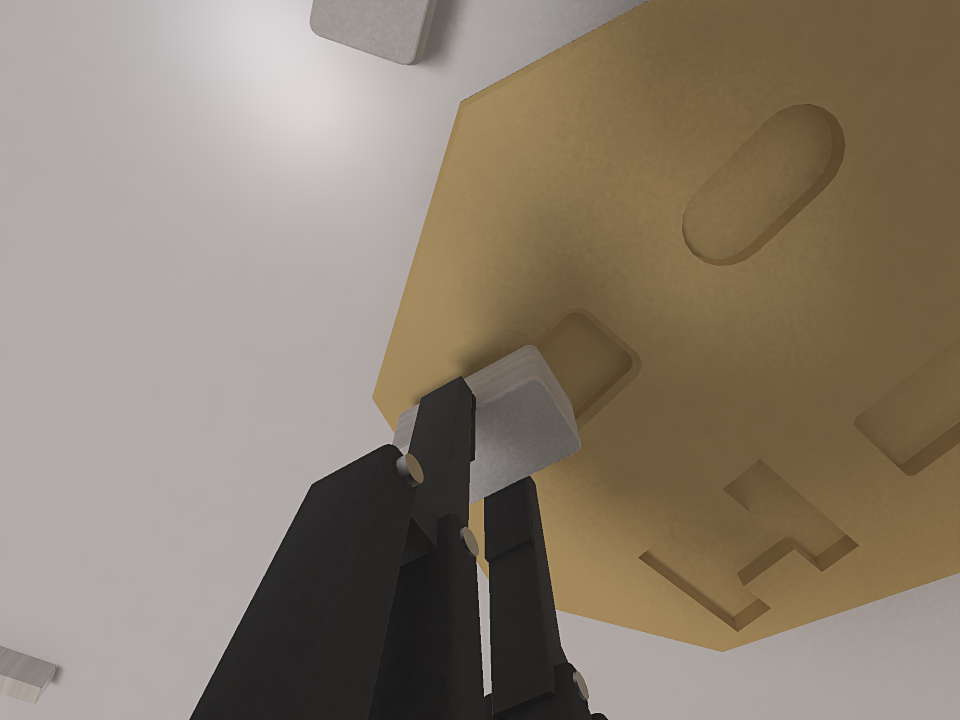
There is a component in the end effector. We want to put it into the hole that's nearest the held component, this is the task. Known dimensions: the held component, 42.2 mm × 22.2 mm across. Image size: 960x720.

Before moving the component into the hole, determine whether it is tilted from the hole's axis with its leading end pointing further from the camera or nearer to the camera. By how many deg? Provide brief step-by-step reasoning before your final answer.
If it were straight, the component would be seen about 29° from end-on
It's seen about 29° from end-on
Its rear end leans 29 - 29 = 0°
Answer: 0 deg
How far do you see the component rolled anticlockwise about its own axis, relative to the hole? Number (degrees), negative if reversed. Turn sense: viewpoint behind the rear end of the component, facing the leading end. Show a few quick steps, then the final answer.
Across its leading end, its midline runs from (418, 446) to (554, 374)
Matched to the hole, that would run from (433, 462) to (538, 357)
So it's rolled about 18° clockwise
Answer: -18
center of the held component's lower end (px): (484, 411)
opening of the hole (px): (551, 393)
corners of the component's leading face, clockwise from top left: (394, 416), (533, 340), (574, 407), (440, 475)
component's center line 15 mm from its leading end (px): (484, 441)
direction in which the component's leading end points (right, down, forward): [0.01, -0.41, 0.91]
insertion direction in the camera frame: [0.00, -0.41, 0.91]
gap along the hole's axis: 10.1 mm
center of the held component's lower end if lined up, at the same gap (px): (555, 411)
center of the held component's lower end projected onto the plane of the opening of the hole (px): (484, 394)
